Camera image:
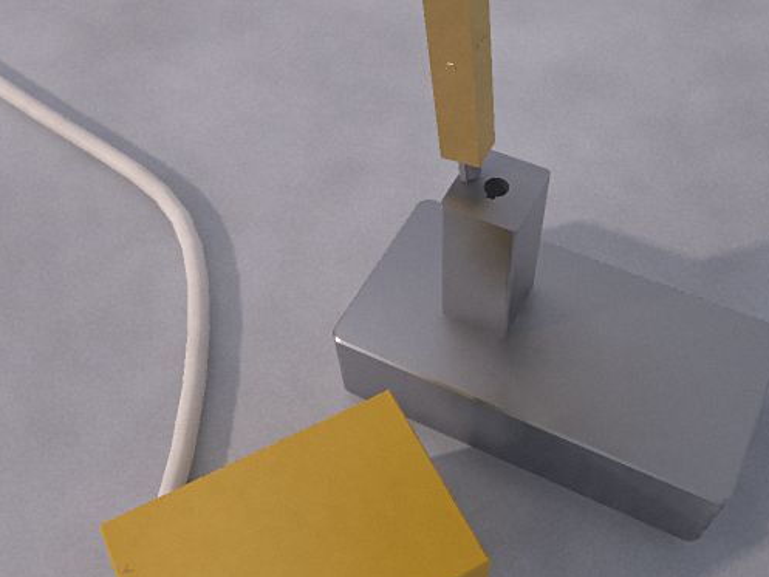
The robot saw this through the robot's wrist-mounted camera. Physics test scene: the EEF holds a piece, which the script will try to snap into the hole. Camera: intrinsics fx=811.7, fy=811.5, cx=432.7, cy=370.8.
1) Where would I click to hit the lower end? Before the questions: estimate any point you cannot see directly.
(469, 171)
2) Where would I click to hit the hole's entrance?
(496, 187)
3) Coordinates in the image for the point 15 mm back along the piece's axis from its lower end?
(463, 95)
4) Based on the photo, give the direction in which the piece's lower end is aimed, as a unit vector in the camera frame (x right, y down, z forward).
[0.10, 0.54, 0.84]
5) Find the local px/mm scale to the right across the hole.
6.3
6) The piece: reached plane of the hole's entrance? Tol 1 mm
Yes
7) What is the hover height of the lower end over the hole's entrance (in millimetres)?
0.3
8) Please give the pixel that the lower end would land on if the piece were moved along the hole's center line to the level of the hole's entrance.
(469, 173)
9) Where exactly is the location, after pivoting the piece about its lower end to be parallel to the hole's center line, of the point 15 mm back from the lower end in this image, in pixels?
(472, 97)
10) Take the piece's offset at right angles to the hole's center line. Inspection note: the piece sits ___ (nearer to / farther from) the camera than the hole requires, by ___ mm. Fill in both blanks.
Farther from, 2.8 mm
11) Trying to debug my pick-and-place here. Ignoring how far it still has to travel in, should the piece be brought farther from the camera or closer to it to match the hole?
Closer
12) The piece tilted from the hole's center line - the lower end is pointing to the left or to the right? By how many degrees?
4.9 deg right
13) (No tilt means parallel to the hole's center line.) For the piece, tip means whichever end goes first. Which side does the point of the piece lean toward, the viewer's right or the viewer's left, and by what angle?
The viewer's right, 4.9°
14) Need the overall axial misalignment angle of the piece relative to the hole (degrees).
5.2
